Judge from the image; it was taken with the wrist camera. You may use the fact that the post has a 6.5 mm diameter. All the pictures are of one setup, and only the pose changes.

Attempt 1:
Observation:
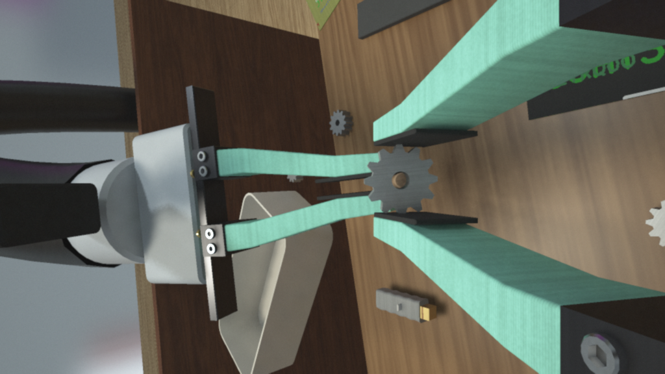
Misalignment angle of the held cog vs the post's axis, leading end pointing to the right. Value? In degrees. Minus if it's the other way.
0

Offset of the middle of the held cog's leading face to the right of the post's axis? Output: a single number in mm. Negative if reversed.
-2.3

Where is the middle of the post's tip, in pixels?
[402, 180]

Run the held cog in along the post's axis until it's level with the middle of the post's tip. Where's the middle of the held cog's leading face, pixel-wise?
[396, 180]

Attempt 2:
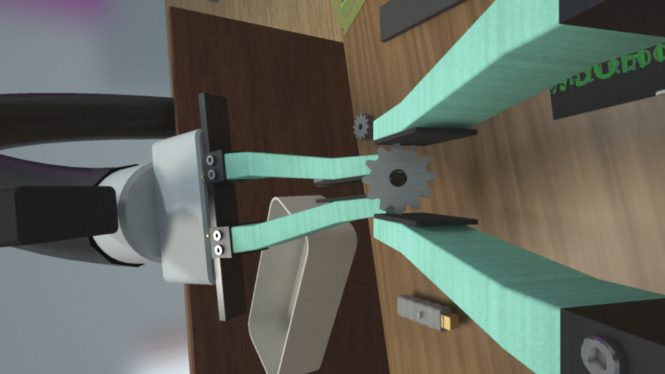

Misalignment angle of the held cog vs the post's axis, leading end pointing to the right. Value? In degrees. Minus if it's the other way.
1

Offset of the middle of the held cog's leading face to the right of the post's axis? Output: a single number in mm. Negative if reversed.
0.6

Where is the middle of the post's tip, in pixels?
[397, 182]

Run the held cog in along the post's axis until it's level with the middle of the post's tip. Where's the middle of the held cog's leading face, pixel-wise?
[398, 179]

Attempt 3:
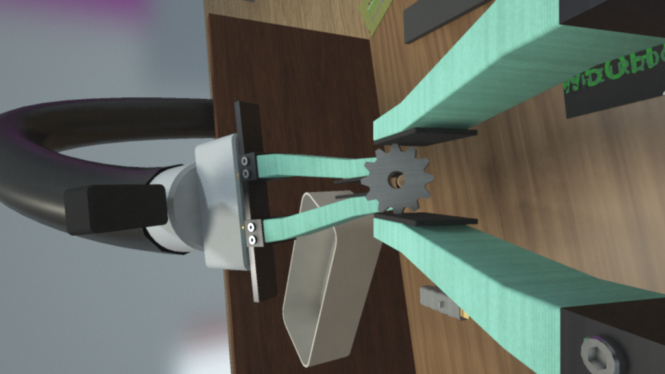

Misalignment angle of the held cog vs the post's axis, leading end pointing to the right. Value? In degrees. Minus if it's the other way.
0

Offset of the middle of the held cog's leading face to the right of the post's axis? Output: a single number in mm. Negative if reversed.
0.0

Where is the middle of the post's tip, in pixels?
[404, 181]

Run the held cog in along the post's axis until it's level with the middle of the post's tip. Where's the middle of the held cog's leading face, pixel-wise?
[404, 181]

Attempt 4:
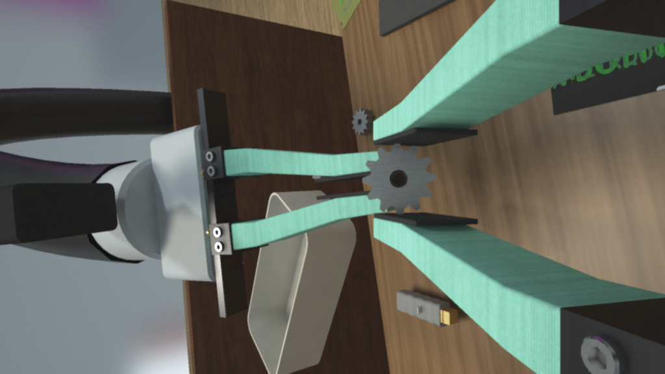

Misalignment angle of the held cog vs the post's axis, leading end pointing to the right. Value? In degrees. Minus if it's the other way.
0

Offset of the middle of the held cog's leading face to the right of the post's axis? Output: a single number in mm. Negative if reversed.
0.0

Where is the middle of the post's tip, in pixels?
[398, 179]

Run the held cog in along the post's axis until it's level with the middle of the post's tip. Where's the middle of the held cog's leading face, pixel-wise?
[398, 179]

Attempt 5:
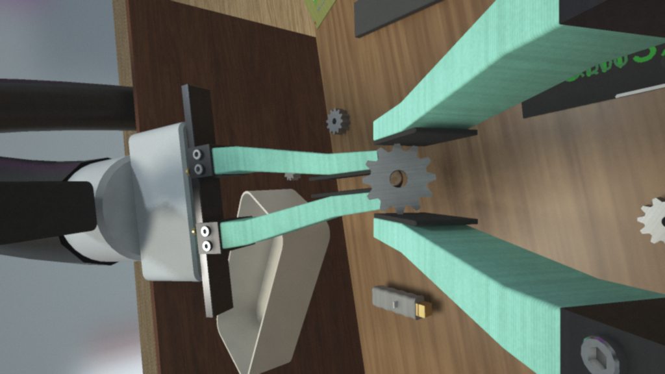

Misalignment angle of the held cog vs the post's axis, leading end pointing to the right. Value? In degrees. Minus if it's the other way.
6

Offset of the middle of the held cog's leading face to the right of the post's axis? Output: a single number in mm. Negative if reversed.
0.9

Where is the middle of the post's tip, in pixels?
[394, 178]

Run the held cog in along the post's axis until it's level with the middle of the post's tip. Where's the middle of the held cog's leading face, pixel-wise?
[396, 179]

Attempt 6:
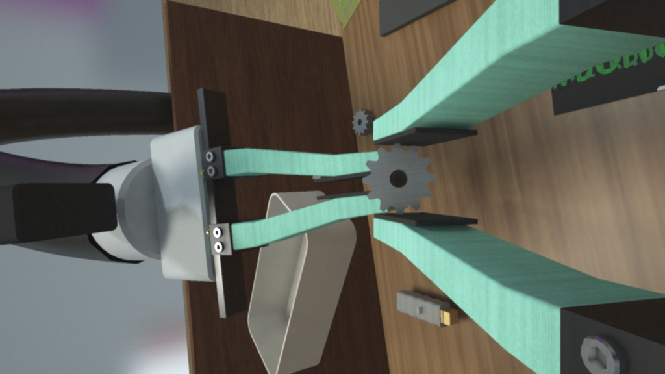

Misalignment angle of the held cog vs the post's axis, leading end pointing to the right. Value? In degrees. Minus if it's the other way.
0

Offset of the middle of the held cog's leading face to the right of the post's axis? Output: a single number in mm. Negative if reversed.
-0.1

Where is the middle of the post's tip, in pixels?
[398, 179]

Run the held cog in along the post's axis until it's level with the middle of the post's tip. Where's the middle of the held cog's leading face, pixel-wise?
[398, 179]

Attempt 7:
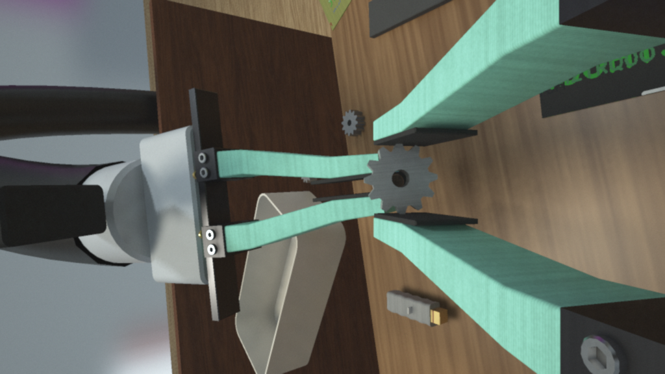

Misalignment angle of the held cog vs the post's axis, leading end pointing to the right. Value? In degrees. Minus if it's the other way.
-4

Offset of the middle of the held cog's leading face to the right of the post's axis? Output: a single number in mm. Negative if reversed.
0.7

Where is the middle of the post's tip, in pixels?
[396, 181]

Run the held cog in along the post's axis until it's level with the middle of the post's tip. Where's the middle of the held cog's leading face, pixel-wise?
[397, 179]

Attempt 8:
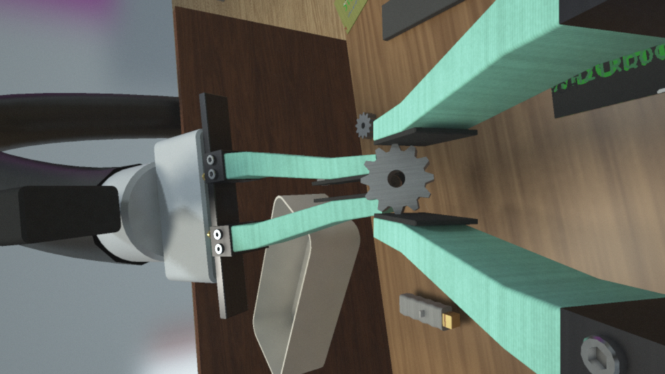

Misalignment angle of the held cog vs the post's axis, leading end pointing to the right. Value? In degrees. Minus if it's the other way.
5

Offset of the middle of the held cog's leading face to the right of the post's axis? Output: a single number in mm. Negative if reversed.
2.6

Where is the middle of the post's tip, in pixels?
[393, 182]

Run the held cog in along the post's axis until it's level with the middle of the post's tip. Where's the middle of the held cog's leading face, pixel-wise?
[399, 180]
